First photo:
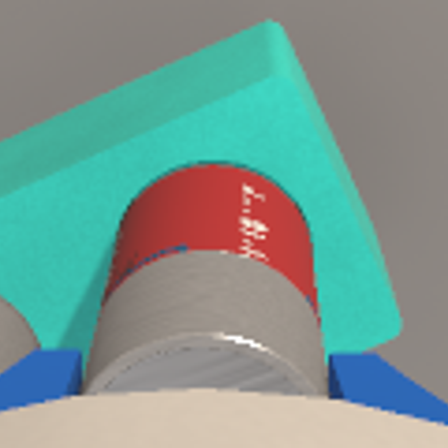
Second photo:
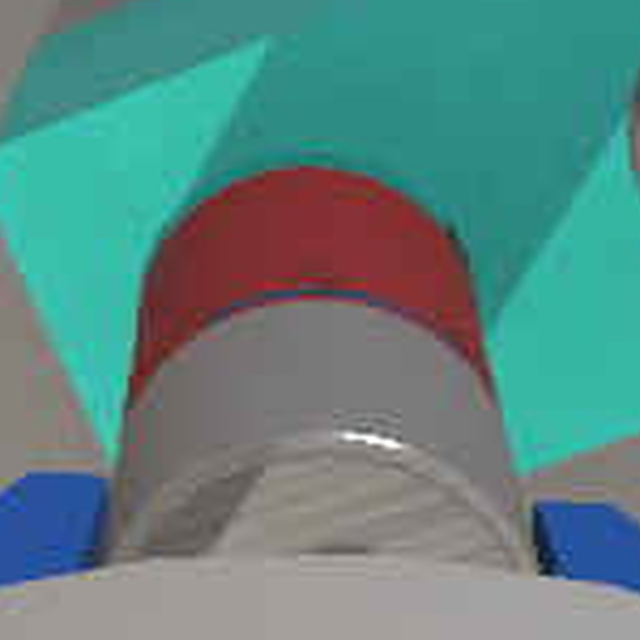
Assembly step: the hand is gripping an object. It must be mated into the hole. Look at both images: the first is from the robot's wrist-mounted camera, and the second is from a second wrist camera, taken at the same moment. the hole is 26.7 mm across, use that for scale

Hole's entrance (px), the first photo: (213, 255)
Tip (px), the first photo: (213, 256)
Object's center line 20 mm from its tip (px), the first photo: (209, 322)
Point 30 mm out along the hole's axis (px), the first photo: (211, 355)
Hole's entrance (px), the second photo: (307, 314)
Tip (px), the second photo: (307, 325)
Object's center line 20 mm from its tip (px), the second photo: (311, 430)
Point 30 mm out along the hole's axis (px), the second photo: (308, 482)
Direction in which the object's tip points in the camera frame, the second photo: [-0.01, -0.31, 0.95]
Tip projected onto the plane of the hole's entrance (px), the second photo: (307, 318)
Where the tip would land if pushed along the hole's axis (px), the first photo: (213, 252)

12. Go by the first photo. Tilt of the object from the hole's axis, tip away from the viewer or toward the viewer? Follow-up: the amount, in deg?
0.4° toward

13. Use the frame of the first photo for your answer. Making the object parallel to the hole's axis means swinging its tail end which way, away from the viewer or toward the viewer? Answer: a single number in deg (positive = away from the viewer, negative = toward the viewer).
-0.4

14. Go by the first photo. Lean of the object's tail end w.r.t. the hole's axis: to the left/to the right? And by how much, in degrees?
0.7° left

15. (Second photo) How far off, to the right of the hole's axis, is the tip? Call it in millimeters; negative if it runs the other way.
0.0

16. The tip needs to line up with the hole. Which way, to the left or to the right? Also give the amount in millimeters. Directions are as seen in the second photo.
0.0 mm

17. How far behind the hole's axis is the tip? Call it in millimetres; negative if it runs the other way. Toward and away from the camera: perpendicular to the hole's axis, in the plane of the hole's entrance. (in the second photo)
0.3
